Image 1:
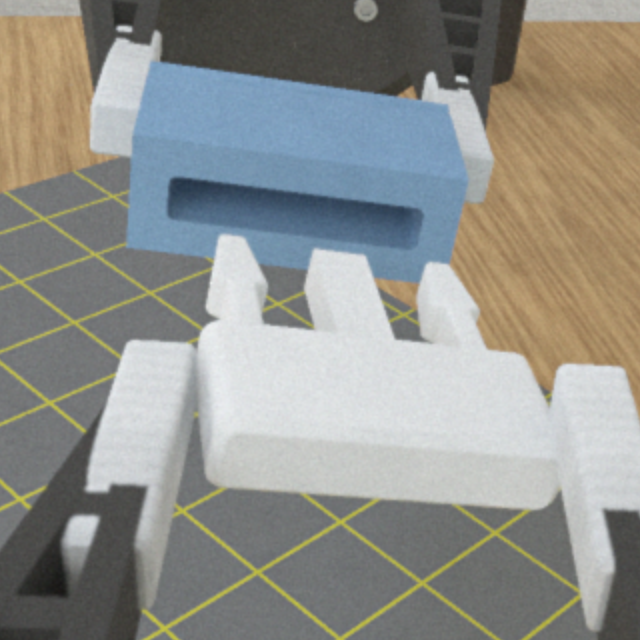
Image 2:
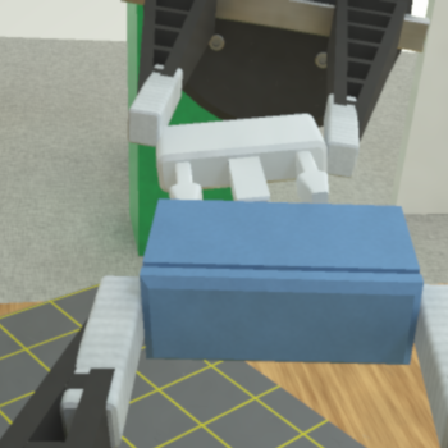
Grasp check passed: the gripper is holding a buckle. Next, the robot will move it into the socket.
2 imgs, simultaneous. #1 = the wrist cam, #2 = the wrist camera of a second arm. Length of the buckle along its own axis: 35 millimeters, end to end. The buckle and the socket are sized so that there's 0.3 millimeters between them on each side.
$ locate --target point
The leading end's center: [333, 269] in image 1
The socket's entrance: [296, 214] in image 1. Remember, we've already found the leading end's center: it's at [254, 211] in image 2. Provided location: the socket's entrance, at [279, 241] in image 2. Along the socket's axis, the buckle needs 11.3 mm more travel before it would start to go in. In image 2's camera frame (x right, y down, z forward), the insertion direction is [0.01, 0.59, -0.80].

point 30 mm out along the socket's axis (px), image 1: [298, 355]
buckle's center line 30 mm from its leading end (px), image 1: [385, 438]
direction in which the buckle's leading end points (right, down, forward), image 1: [-0.19, -0.63, 0.76]
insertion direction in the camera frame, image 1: [-0.06, -0.61, 0.79]
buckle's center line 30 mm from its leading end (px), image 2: [238, 145]
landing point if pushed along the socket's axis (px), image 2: [253, 243]
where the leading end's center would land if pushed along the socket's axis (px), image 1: [330, 222]

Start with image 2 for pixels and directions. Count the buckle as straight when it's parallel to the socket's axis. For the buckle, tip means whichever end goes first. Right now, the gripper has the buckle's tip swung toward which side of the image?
Right

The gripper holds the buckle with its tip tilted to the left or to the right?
The tip is tilted to the right.

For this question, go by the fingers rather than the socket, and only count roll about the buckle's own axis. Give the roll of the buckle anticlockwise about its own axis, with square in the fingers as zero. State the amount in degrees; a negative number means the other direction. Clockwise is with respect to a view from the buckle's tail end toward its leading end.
-11

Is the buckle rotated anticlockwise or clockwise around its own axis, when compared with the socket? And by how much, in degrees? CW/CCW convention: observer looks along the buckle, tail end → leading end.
clockwise, 4°

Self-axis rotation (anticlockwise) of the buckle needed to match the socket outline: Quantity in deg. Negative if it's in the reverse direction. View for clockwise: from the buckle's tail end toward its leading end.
4

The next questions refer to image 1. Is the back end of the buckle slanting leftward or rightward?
It slants rightward.

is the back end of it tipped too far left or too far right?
right
